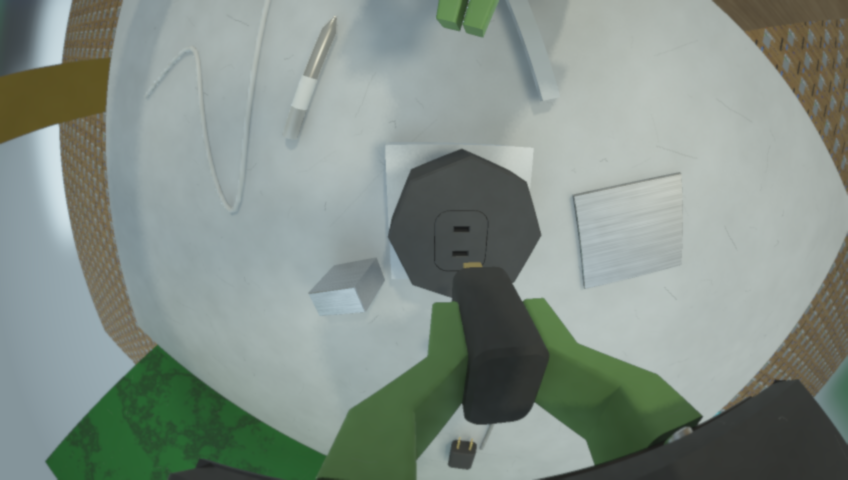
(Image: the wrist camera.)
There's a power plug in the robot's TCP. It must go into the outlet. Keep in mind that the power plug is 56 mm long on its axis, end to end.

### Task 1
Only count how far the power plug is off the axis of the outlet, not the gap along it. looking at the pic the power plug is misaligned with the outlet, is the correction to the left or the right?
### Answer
to the right
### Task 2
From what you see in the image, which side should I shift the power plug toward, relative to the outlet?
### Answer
The right
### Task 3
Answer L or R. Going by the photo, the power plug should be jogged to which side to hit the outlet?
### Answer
R
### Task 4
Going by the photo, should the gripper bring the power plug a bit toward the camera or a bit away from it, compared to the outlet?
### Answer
A bit away from the camera, 0.8 mm.
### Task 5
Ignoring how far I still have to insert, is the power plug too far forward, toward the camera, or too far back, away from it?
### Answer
It's too far forward.
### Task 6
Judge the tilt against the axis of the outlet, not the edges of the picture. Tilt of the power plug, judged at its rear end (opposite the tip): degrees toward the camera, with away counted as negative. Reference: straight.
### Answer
2°
